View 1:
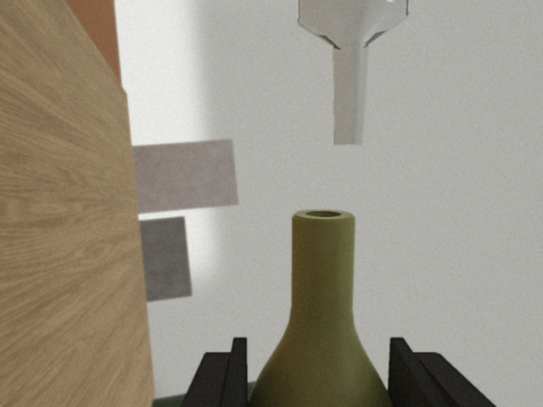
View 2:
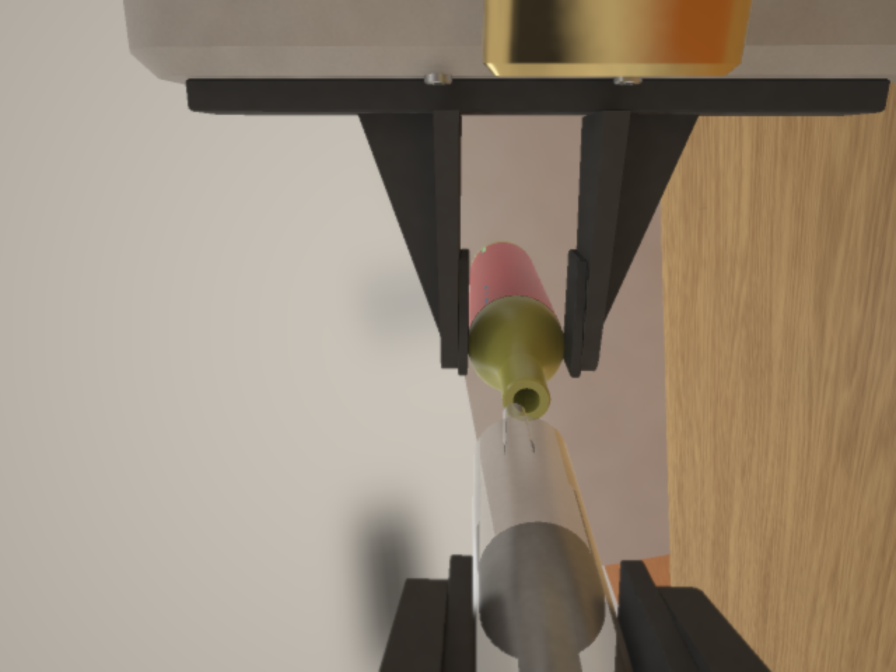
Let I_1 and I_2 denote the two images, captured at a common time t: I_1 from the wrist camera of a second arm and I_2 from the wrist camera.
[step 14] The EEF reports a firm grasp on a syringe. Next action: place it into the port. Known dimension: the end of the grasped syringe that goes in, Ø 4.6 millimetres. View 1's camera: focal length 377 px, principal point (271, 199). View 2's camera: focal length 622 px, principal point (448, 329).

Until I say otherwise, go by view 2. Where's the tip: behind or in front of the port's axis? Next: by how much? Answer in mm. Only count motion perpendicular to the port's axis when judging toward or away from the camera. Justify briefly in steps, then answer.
View 2: tip at (514, 413), port at (526, 400)
View 1: tip at (348, 144), port at (323, 213)
Let g be the gap along the axis, d the offset away from view 2's camera, and s the offset to the right in view 2
s ≈ -2.5 mm
In view 2 it looks 1.8 mm out along the axis: 0.41 g + 0.91 d + 0.02 s = 1.8
In view 1 it looks 9.2 mm out along the axis: 0.99 g + 0.16 d - 0.05 s = 9.2
Solving: g = 9.5 mm, d = -2.3 mm
So: In front, 2.3 mm
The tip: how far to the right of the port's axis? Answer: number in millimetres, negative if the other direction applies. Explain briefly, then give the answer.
Tip at (514, 413), port at (526, 400)
Gap along the axis ≈ 9.5 mm
Pushed straight in, it lands at (511, 391)
Its miss has a component of 13.6 px to the left
Scale that way ≈ 5.49 px/mm
Offset = 13.6 / 5.49 = 2.5 mm
So: -2.5
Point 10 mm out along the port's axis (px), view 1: (324, 141)
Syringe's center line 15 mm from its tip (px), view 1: (351, 25)
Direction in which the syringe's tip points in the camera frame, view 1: [0.00, 0.99, 0.13]
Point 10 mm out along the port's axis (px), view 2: (531, 424)
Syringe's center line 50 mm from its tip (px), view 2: (546, 644)
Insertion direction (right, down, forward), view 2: [0.04, -0.29, 0.96]
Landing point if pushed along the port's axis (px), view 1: (346, 216)
